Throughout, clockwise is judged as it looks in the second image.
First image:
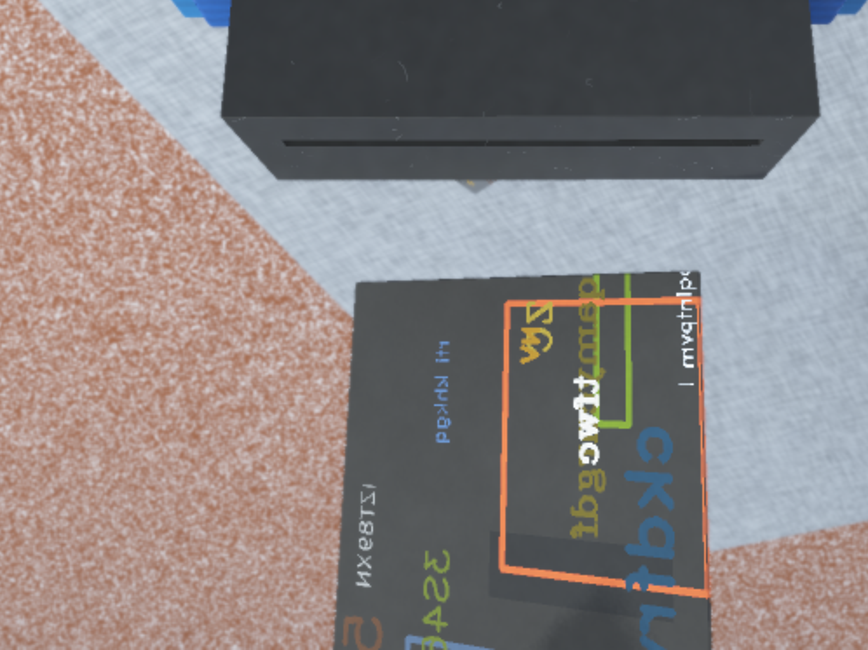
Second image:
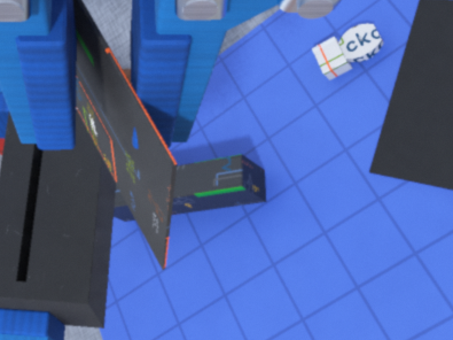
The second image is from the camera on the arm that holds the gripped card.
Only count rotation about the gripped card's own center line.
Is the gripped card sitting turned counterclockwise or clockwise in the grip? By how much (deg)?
Counterclockwise, 26 degrees
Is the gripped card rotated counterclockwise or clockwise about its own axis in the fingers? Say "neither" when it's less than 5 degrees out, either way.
Counterclockwise
